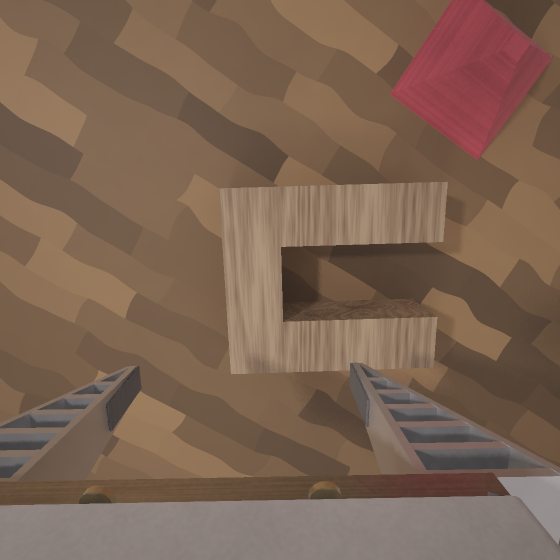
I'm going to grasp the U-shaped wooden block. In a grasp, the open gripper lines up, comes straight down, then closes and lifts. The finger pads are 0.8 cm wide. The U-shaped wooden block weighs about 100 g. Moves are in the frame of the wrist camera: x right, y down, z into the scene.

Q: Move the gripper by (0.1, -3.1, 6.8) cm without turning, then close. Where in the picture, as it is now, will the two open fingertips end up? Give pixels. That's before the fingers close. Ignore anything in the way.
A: (195, 279) and (325, 278)

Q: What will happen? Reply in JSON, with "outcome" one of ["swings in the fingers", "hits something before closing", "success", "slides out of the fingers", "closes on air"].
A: {"outcome": "success"}

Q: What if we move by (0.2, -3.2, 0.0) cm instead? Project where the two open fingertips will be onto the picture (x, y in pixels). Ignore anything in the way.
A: (145, 275) and (354, 272)
